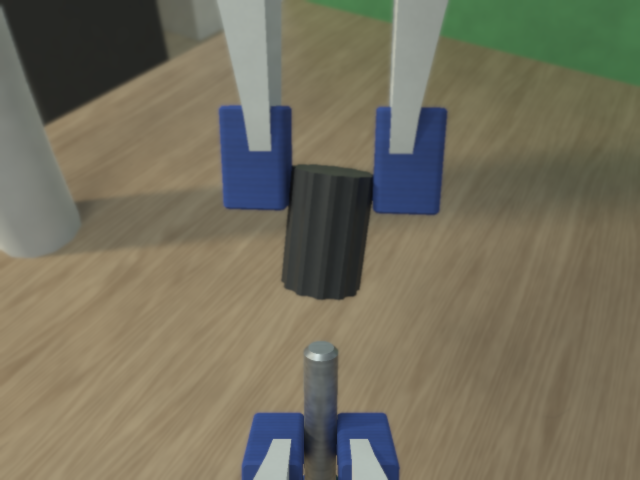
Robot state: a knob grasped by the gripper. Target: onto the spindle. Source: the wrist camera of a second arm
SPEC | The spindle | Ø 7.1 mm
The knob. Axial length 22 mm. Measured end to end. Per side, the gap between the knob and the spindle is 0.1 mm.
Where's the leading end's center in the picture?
x=320, y=284

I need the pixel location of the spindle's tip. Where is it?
x=321, y=347

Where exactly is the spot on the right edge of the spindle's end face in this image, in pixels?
x=333, y=347

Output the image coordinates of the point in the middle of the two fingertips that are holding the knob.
x=330, y=206

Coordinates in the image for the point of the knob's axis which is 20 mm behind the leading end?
x=332, y=179

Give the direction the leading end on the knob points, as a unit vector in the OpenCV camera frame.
[-0.11, 0.96, 0.26]

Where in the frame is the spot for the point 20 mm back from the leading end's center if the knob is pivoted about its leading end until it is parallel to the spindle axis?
x=321, y=179

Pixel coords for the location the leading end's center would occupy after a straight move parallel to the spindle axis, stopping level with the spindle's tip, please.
x=320, y=350

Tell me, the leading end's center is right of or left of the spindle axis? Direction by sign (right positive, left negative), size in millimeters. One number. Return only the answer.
-0.2

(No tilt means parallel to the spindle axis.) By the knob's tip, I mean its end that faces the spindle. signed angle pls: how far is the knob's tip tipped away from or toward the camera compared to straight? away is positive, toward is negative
-3°

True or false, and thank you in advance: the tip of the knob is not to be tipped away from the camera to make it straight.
False

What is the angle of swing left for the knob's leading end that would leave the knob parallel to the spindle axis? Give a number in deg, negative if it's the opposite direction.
-6

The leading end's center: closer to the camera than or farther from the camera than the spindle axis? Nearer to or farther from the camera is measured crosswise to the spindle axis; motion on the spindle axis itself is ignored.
Closer
